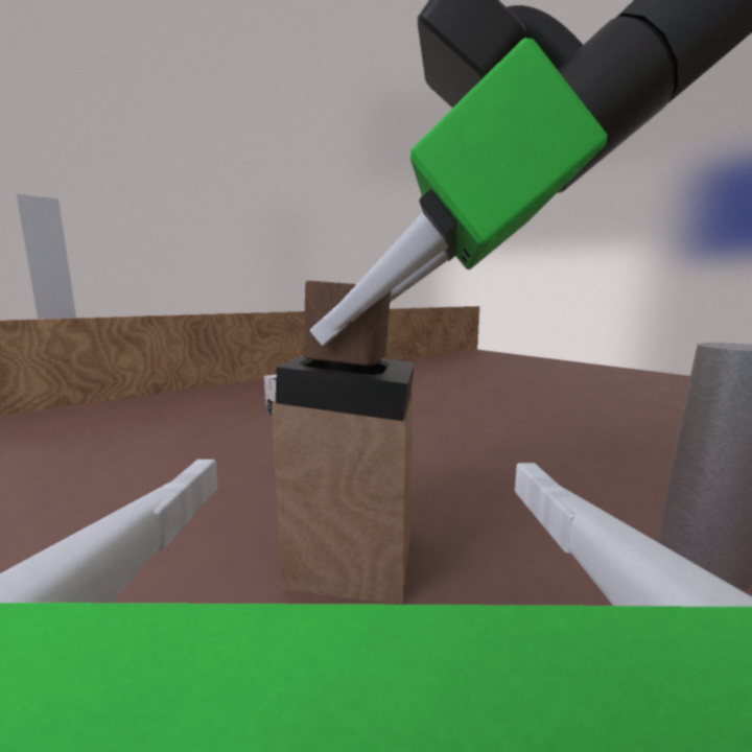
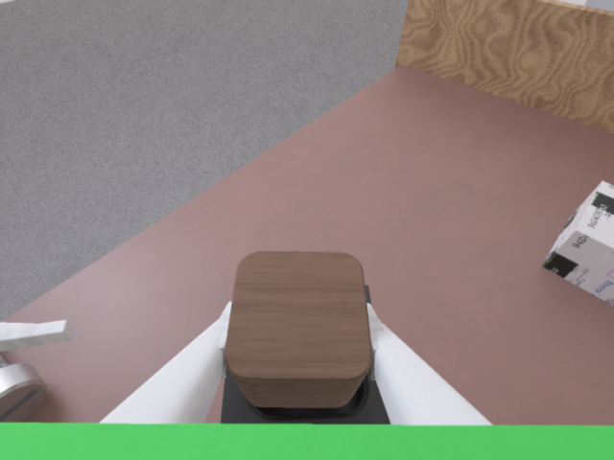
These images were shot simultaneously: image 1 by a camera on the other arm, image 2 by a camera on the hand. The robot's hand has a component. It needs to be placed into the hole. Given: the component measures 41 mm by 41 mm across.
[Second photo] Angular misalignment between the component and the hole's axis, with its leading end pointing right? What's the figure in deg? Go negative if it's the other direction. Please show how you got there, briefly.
Leading end at [299, 349]
30 mm back along its center line: [299, 320]
If it were straight, that would be at [300, 322]
The difference has a component of 0.8 px left
At about 3.11 px/mm, that's 0.8 / 3.11 = 0.3 mm
Its rear end leans asin(0.3 / 30) = 1° that way, so its leading end points right
=> +1
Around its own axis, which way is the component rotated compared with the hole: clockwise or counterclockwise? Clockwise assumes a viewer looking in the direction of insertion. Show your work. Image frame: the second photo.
Across its leading end, its midline runs from [249, 349] to [349, 350]
Matched to the hole, that would run from [249, 351] to [349, 348]
So it's rolled about 2° clockwise
=> Clockwise
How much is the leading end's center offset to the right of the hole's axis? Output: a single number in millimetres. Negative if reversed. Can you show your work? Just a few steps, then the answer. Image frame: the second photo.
Leading end at [299, 349], hole at [306, 352]
Gap along the axis ≈ 4.4 mm
Pushed straight in, it lands at [299, 352]
Its miss has a component of 7.0 px left
Scale that way ≈ 2.48 px/mm
Offset = 7.0 / 2.48 = 2.8 mm
=> -2.8
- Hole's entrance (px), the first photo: [346, 363]
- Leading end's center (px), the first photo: [346, 356]
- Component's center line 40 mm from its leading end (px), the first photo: [350, 284]
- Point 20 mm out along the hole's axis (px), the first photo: [349, 328]
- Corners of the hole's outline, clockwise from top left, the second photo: [255, 303], [353, 301], [367, 411], [249, 416]
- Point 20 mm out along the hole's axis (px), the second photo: [307, 336]
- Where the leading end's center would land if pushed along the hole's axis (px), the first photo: [345, 364]
